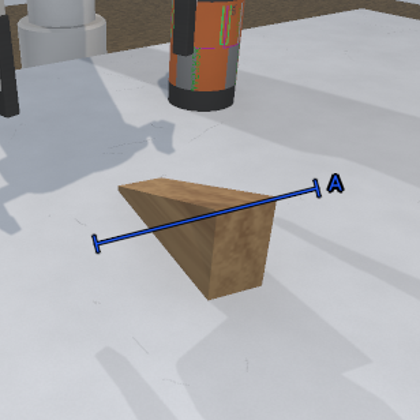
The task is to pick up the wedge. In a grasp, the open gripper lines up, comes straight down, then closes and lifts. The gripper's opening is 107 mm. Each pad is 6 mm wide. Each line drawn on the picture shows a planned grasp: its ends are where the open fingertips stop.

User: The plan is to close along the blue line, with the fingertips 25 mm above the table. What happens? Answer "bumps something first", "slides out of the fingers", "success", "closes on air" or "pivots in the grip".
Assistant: success
